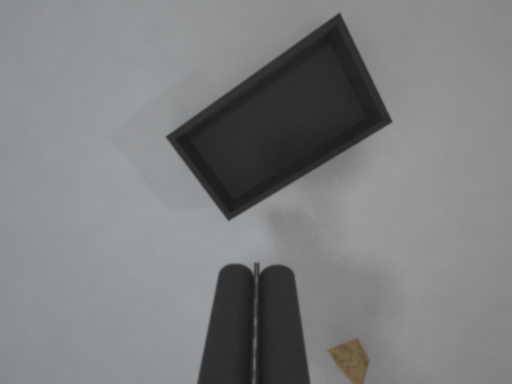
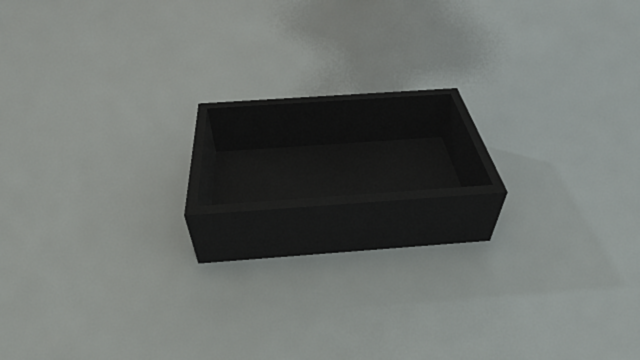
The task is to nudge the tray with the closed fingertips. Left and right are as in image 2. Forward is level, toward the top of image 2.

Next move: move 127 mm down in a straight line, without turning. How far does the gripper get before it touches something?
About 85 mm
